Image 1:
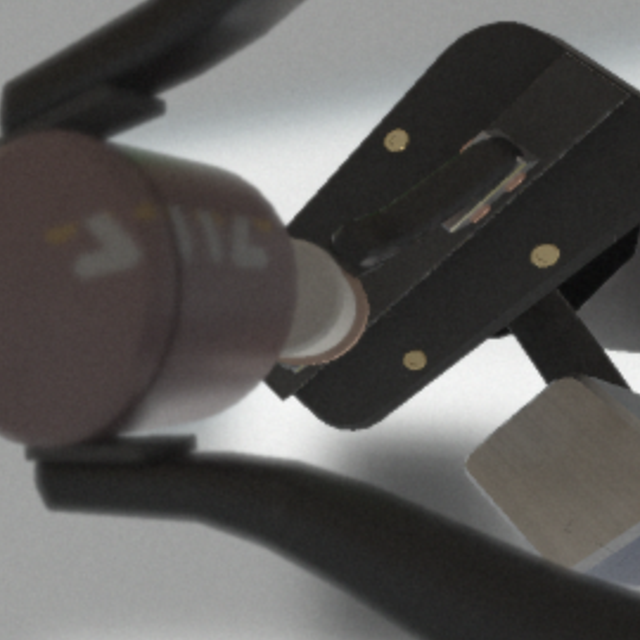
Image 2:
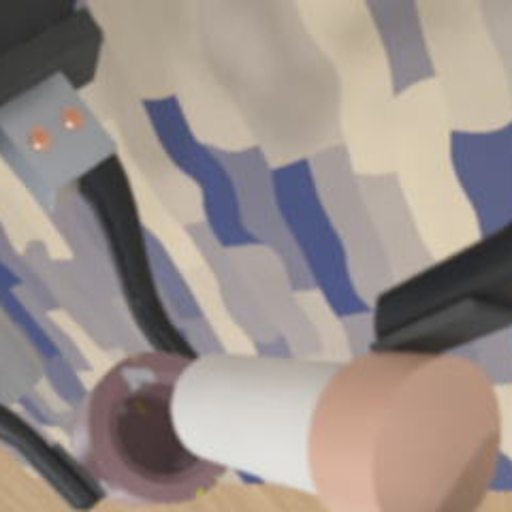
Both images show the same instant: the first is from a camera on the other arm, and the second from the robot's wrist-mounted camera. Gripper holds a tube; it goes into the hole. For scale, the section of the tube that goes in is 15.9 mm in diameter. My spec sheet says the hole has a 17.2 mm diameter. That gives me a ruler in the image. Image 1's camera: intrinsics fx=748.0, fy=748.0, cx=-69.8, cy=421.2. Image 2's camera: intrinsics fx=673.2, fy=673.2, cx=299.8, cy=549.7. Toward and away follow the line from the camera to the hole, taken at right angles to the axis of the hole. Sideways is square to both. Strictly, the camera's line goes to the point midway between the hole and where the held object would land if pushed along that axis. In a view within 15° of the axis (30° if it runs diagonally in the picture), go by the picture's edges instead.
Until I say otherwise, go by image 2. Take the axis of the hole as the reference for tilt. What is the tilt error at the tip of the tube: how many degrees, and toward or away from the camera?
4° toward the camera
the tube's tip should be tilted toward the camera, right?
no
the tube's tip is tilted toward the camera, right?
yes
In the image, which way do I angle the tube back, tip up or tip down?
Tip down
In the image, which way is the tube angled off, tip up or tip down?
Tip up
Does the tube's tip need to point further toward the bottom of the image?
Yes
